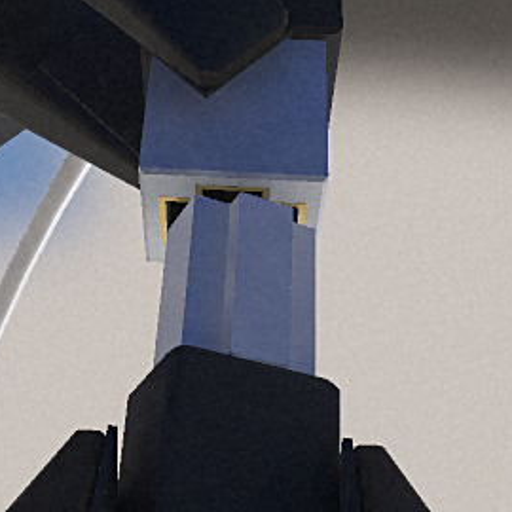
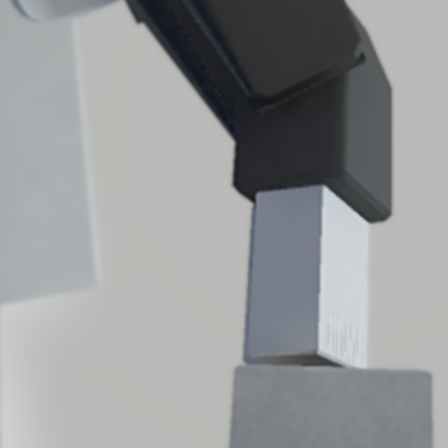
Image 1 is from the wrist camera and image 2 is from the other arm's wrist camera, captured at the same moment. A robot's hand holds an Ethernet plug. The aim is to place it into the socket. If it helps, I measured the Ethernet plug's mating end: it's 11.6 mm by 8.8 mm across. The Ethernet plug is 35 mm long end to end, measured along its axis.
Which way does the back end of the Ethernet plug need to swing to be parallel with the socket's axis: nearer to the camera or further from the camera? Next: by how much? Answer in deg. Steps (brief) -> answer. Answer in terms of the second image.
Tip at (309, 365)
20 mm back along its center line: (316, 157)
If it were straight, that would be at (317, 158)
The difference has a component of 0.9 px nearer to the camera
At about 3.88 px/mm, that's 0.9 / 3.88 = 0.2 mm
Its back end leans asin(0.2 / 20) = 1° that way, so its tip points further from the camera
Final answer: further, 1°
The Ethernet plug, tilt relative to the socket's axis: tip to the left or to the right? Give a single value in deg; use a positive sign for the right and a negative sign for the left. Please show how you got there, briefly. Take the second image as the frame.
Tip at (309, 365)
20 mm back along its center line: (316, 157)
If it were straight, that would be at (317, 158)
The difference has a component of 0.7 px to the left
At about 10.26 px/mm, that's 0.7 / 10.26 = 0.1 mm
Its back end leans asin(0.1 / 20) = 0° that way
Final answer: 0
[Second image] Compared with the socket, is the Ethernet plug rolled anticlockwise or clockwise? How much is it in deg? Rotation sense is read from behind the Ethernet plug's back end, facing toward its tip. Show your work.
Across its tip, its midline runs from (265, 367) to (355, 363)
Matched to the socket, that would run from (260, 364) to (358, 367)
So it's rolled about 22° clockwise
Final answer: clockwise, 22°
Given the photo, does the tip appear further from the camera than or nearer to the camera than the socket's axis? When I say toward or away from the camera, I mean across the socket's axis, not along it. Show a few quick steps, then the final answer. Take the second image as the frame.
The second image: tip at (309, 365), socket at (332, 383)
The first image: tip at (241, 227), socket at (231, 224)
Let g be the gap along the axis, d the offset away from the second image's camera, and s the offset to the right in the second image
s ≈ -2.1 mm
In the second image it looks 1.4 mm out along the axis: 0.99 g - 0.16 d = 1.4
In the first image it looks 0.9 mm across the axis (right is positive): 1.0 d + 0.02 s = 0.9
Solving: g = 1.6 mm, d = 0.9 mm
Final answer: further
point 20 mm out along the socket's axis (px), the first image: (220, 439)
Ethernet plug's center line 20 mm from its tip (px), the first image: (228, 449)
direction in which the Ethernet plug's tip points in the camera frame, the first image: [0.06, -0.76, 0.65]
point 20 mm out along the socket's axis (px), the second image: (338, 171)
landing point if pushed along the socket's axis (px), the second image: (308, 384)
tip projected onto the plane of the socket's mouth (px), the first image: (241, 212)
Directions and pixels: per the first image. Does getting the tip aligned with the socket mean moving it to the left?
yes
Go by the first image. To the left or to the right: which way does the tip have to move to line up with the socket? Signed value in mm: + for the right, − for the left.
-0.9
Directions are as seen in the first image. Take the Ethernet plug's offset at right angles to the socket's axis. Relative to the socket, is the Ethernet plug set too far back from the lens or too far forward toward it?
Too far forward toward the lens, 2.1 mm.
